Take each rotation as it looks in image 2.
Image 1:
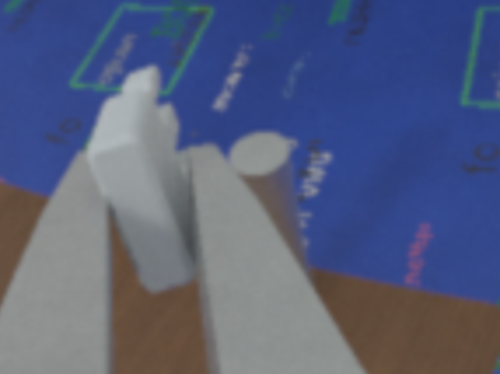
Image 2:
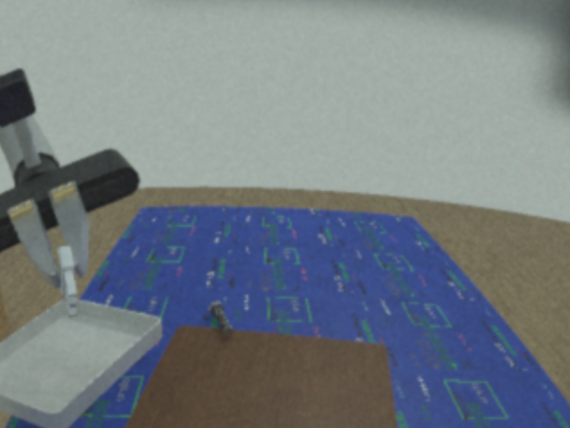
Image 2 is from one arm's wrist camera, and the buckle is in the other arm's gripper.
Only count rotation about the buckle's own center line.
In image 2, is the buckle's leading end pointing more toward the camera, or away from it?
Toward

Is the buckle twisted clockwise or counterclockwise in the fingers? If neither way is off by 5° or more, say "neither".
Clockwise

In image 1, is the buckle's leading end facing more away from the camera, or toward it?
Away
